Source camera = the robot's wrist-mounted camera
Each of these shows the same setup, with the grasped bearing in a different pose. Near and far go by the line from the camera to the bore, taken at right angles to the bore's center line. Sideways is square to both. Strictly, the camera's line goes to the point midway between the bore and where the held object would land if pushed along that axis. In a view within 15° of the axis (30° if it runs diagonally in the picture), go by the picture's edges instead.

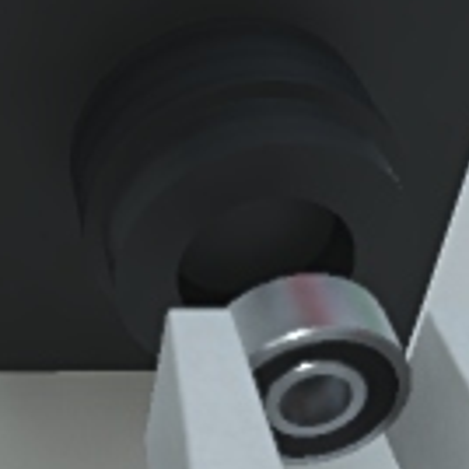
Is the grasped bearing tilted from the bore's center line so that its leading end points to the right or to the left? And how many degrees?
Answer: left, 0.3°
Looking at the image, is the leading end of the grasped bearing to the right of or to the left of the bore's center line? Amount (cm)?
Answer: 0.0 cm
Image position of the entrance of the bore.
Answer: [266, 269]
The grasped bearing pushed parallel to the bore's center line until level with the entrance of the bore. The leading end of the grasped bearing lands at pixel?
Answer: [264, 271]
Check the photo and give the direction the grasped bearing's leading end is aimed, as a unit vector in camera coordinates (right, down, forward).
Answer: [-0.07, -0.55, 0.83]

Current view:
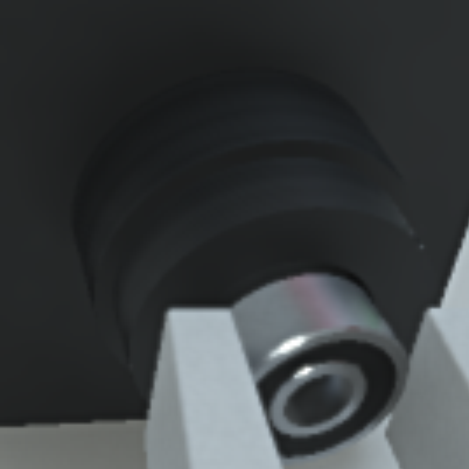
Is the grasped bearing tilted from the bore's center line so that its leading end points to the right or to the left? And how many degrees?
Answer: left, 4.8°
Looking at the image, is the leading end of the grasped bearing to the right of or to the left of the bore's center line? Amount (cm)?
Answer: 0.0 cm
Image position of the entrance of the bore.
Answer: [284, 332]
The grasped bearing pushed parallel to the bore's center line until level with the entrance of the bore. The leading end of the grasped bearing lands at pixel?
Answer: [271, 311]
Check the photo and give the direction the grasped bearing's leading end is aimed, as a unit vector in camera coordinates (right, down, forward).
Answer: [-0.22, -0.57, 0.80]

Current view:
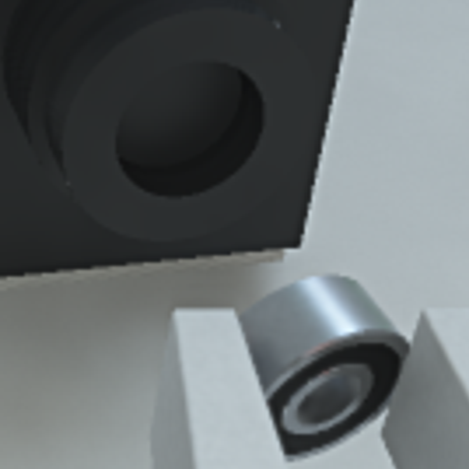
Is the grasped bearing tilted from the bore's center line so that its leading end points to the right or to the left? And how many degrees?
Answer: left, 1.7°
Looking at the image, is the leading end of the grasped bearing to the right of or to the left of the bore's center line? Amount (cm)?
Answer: left, 0.4 cm
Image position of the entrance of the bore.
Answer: [190, 131]
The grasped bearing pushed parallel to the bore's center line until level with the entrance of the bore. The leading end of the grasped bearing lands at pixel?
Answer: [165, 158]
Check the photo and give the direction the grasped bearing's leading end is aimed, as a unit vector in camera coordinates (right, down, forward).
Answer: [-0.35, -0.61, 0.72]

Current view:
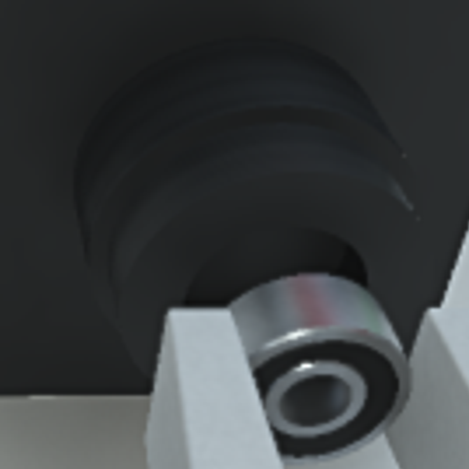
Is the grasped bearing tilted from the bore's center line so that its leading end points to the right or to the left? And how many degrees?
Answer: 0.0°
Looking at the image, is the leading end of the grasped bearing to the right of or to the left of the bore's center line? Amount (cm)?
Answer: 0.0 cm
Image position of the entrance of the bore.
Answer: [275, 299]
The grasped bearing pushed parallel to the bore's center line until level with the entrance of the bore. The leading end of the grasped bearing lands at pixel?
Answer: [275, 299]
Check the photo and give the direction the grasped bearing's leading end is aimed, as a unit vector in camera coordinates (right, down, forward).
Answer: [-0.07, -0.56, 0.83]

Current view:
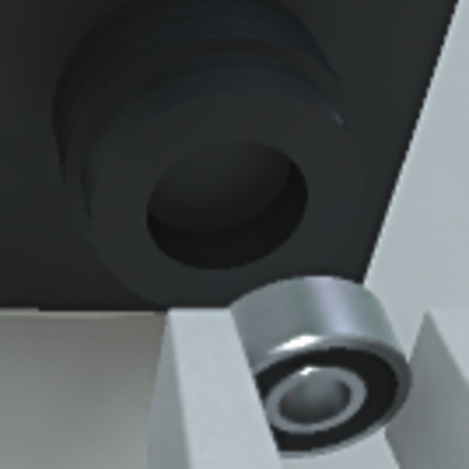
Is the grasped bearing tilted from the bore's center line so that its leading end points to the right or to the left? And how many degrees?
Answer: right, 1.5°
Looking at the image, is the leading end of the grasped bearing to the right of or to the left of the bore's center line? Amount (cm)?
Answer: right, 0.2 cm
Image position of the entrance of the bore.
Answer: [226, 208]
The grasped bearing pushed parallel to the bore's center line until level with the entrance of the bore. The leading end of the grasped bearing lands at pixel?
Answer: [232, 184]
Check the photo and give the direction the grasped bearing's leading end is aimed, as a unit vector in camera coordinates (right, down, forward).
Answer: [-0.08, -0.64, 0.77]

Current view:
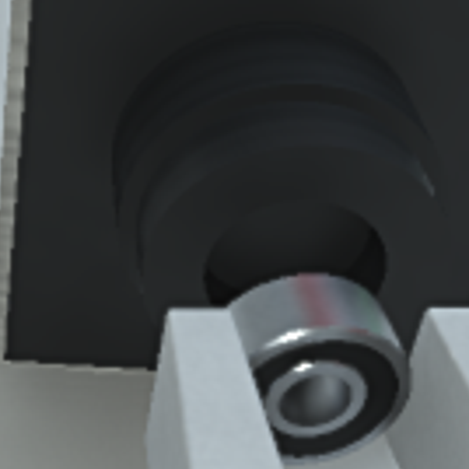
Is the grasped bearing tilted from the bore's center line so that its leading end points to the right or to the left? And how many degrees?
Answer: left, 5.3°
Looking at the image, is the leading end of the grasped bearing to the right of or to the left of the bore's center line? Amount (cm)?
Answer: left, 0.2 cm
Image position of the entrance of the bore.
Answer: [294, 272]
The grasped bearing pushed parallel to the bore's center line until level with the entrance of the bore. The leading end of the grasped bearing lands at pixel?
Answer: [275, 272]
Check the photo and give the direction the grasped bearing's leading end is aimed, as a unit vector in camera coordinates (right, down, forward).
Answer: [-0.07, -0.56, 0.83]

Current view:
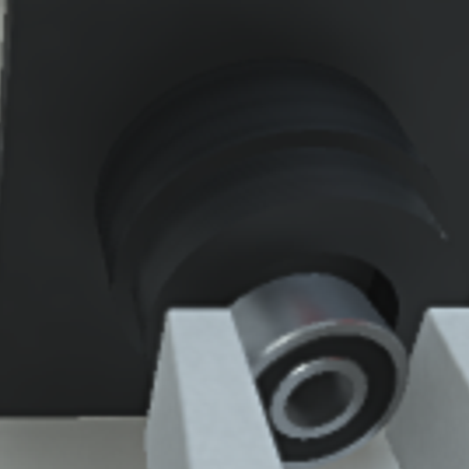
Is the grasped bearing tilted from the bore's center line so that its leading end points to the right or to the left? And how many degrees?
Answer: left, 9.0°
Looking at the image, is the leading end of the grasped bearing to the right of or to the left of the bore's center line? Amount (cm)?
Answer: left, 0.2 cm
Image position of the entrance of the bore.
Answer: [304, 326]
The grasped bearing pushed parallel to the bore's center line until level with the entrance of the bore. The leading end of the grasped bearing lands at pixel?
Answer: [276, 323]
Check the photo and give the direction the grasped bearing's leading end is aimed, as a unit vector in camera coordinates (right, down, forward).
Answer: [-0.21, -0.48, 0.85]
